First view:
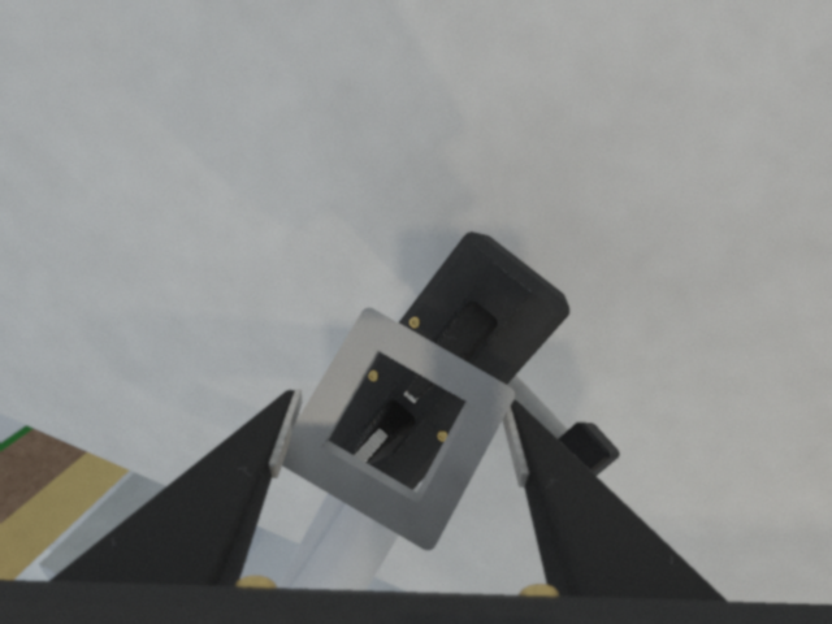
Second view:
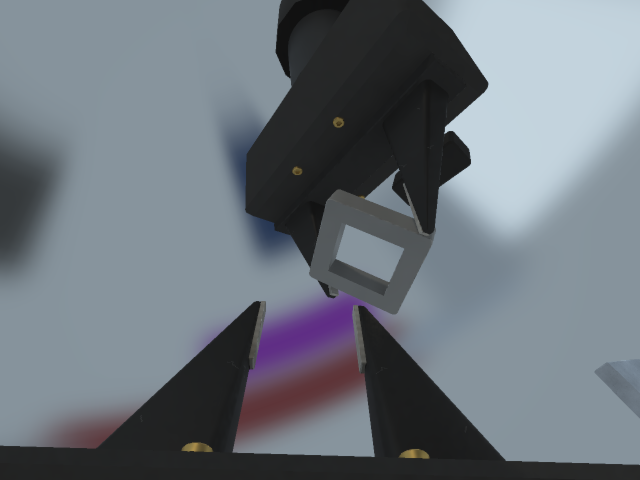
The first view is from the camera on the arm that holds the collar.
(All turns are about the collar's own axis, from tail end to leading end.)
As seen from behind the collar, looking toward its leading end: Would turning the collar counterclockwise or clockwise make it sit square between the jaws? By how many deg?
27 deg counterclockwise

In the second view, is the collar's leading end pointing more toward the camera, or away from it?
toward

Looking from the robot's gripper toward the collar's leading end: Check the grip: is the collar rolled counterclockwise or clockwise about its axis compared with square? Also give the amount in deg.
27 deg clockwise

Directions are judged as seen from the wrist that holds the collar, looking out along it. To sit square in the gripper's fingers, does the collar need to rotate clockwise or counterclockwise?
counterclockwise

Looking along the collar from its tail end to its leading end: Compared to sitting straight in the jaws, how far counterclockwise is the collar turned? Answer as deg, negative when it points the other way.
-27
